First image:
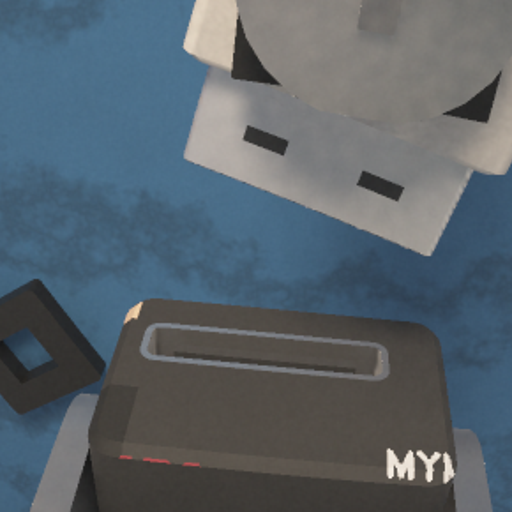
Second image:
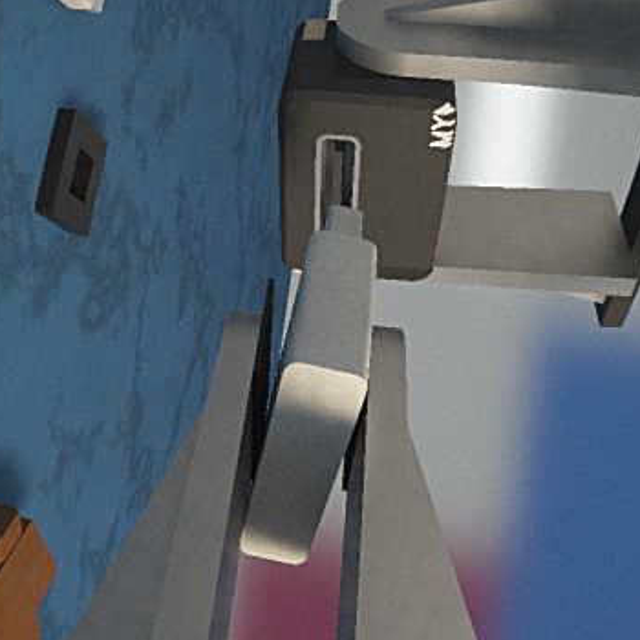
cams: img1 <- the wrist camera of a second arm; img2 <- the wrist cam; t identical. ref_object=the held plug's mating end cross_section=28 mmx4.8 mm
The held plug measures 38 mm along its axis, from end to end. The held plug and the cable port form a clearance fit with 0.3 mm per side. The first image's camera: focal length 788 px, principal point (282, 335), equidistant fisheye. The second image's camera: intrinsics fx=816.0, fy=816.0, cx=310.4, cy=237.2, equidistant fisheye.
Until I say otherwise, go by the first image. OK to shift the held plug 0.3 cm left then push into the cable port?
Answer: No. Swing the held plug's tail end 13° left, pivoting on its leading end. Roll it 10° counterclockwise, as seen from its tail end. Then make that move, and push it straight in.

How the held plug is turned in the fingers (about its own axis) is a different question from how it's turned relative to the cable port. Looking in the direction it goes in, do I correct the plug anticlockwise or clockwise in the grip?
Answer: anticlockwise
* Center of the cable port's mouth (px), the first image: (265, 351)
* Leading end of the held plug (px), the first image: (310, 198)
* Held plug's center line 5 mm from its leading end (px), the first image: (325, 158)
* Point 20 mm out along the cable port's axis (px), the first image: (276, 208)
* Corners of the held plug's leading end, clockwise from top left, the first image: (195, 143), (433, 238), (430, 259), (180, 159)
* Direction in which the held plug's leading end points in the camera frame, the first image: [-0.30, 0.74, 0.61]
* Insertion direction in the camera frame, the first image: [-0.07, 0.77, 0.63]
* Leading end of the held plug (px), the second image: (325, 286)
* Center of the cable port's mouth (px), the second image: (335, 205)
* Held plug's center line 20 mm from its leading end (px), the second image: (312, 373)
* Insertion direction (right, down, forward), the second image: [0.10, -0.70, 0.71]
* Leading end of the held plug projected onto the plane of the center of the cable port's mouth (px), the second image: (337, 190)
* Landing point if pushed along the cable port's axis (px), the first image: (293, 354)
